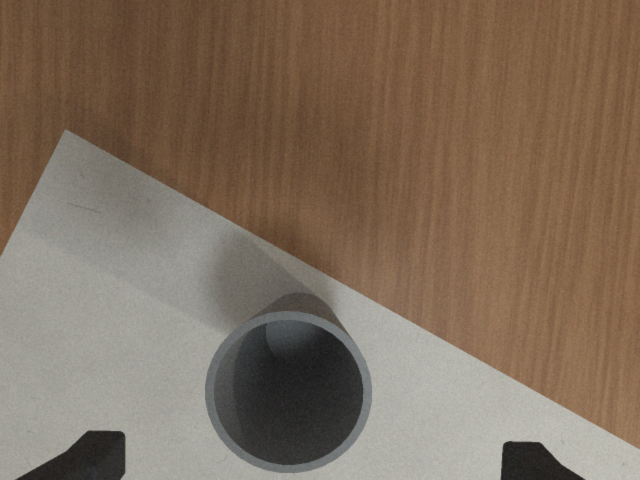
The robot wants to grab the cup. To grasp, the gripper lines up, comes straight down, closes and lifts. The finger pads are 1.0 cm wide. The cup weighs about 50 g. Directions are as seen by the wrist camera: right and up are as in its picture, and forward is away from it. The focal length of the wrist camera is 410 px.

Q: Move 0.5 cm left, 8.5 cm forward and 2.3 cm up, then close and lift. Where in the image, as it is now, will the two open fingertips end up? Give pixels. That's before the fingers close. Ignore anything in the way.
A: [200, 312] and [411, 317]

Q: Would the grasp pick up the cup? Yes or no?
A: Yes

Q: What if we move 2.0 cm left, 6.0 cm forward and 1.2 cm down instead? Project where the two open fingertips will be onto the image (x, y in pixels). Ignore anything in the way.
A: [146, 405] and [389, 412]
